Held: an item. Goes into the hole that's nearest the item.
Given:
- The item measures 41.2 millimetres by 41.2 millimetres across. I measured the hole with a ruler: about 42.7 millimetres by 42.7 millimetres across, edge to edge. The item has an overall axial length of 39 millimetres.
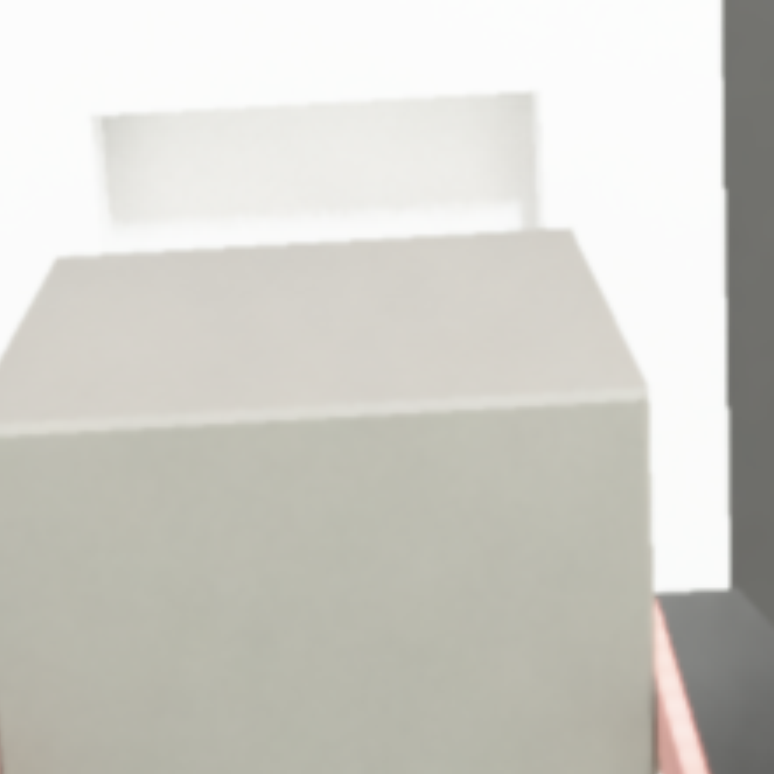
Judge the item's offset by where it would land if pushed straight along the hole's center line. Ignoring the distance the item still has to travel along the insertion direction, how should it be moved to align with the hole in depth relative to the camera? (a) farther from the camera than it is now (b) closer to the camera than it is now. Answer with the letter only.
b
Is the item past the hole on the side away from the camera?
Yes
